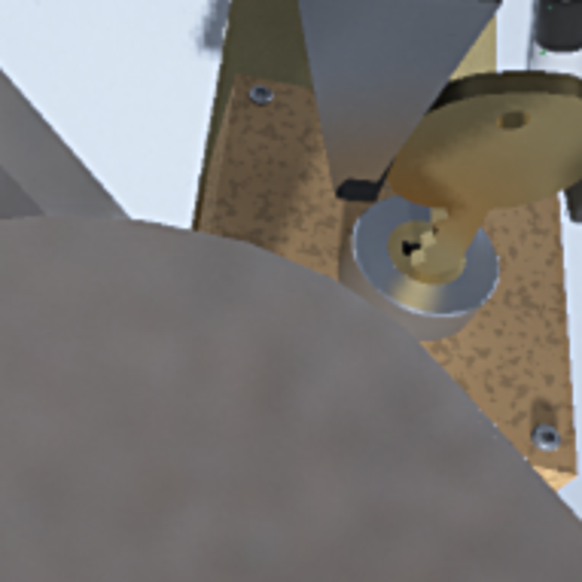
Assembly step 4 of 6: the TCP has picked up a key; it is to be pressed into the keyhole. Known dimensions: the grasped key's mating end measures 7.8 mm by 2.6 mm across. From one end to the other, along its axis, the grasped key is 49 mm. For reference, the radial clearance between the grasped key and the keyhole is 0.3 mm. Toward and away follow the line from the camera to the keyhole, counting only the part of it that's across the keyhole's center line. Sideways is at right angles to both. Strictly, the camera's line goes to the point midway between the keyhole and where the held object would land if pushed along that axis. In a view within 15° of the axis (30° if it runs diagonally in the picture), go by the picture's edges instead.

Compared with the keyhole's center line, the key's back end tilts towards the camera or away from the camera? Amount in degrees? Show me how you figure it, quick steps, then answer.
Tip at [427, 268]
30 mm back along its center line: [480, 169]
If it were straight, that would be at [508, 150]
The difference has a component of 26.7 px towards the camera
At about 4.93 px/mm, that's 26.7 / 4.93 = 5.4 mm
Its back end leans asin(5.4 / 30) = 10° that way, so its tip points away from the camera
=> 10° towards
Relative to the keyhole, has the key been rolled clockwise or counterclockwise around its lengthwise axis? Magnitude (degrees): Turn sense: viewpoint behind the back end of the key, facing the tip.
7° counterclockwise
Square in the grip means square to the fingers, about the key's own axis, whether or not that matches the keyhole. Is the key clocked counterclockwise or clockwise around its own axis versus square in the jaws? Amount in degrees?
2° counterclockwise
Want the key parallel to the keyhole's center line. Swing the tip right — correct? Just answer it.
no
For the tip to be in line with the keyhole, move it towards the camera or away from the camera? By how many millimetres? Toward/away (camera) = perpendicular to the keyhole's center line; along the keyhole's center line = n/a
3.7 mm away
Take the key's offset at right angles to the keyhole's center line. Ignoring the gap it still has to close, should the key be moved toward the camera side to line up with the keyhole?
No
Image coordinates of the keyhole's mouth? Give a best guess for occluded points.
[426, 252]
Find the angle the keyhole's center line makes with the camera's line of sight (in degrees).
43
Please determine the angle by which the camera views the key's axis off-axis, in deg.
32
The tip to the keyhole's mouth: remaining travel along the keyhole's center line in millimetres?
0.8 mm
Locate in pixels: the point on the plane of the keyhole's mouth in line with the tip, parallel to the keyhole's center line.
[425, 270]
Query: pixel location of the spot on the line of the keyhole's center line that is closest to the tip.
[428, 249]
